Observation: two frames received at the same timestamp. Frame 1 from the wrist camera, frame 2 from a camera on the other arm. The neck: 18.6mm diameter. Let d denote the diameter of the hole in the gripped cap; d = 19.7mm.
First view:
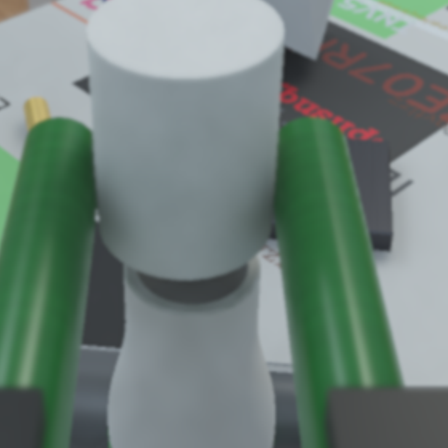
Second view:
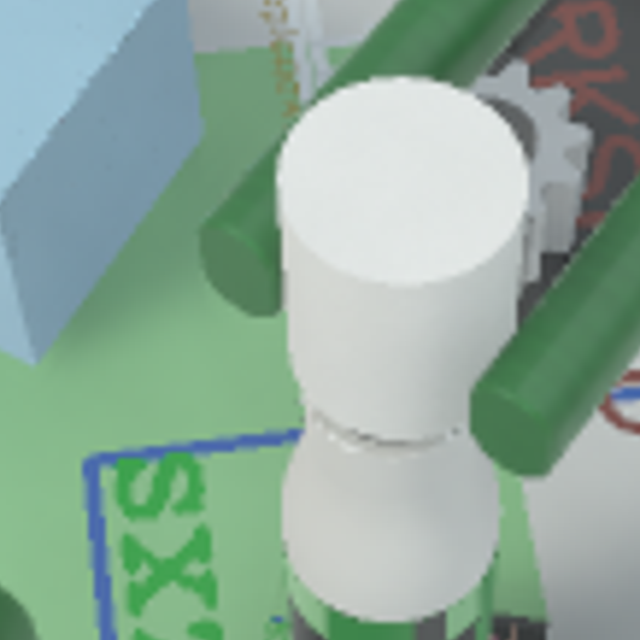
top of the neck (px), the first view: (192, 263)
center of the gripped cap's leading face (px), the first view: (185, 220)
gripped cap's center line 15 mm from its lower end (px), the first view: (185, 126)
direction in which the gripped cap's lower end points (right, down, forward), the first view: [0.00, 0.85, 0.53]
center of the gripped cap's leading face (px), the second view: (401, 344)
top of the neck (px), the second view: (392, 379)
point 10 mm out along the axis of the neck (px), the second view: (392, 329)
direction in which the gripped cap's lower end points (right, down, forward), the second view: [-0.08, 0.47, 0.88]
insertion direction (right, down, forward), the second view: [-0.08, 0.47, 0.88]
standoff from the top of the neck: 7.8 mm
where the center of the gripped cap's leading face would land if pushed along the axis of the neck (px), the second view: (400, 382)
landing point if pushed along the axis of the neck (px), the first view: (185, 264)
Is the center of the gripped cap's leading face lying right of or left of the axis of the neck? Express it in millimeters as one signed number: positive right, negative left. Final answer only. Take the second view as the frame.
0.9
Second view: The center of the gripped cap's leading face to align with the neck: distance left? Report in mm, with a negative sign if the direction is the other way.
0.9
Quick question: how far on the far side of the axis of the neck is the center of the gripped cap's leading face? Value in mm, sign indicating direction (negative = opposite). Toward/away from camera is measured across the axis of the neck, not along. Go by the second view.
-0.4
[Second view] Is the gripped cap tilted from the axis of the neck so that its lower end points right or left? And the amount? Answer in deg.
0°
